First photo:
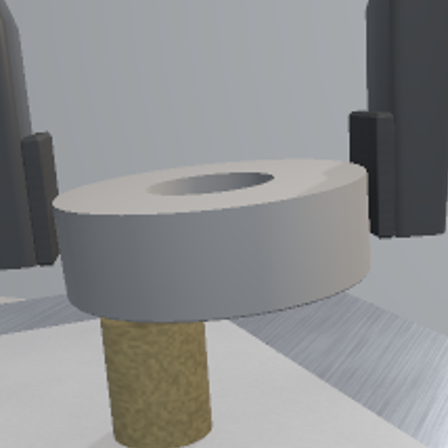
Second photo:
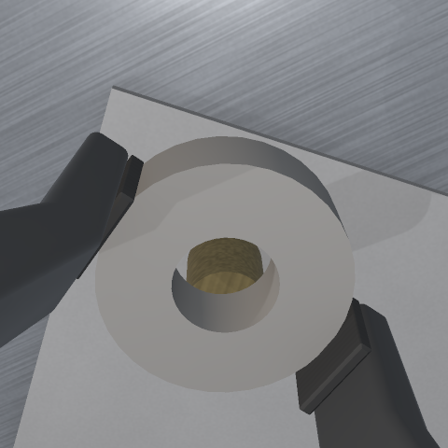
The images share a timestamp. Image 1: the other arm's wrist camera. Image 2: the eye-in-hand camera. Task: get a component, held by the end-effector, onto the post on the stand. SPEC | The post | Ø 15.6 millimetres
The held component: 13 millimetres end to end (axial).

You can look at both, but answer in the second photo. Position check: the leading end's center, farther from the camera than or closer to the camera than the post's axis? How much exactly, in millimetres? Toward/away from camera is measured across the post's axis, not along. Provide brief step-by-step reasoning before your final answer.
The second photo: leading end at (222, 250), post at (226, 308)
The first photo: leading end at (219, 277), post at (151, 312)
Let g be the gap along the axis, d the offset away from the second photo's camera, and s the offset to the right in the second photo
s ≈ -0.4 mm
In the second photo it looks -9.9 mm out along the axis: 0.49 g + 0.87 d = -9.9
In the first photo it looks 3.9 mm out along the axis: 0.96 g + 0.22 d - 0.16 s = 3.9
Solving: g = 7.6 mm, d = -15.6 mm
Answer: Closer, 15.6 mm
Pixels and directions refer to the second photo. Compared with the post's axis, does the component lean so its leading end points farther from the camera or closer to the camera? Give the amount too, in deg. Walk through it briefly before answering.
If it were straight, the component would be seen about 25° from end-on
It's seen about 27° from end-on
Its tail end leans 27 - 25 = 2° farther from the camera, so its leading end points closer to the camera
Answer: Closer, 2°
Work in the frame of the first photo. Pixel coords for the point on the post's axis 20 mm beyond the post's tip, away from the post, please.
(138, 176)
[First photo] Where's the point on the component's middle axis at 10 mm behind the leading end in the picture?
(211, 203)
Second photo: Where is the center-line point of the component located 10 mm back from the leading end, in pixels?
(225, 278)
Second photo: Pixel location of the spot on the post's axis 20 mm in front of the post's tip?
(228, 368)
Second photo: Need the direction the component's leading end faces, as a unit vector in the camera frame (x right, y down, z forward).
[-0.04, -0.48, 0.88]
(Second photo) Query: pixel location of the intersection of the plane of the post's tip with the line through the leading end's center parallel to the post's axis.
(221, 232)
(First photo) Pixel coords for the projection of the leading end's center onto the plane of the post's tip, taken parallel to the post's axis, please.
(222, 330)
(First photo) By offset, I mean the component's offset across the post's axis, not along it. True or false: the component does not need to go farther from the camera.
False
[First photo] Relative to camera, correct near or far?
Far
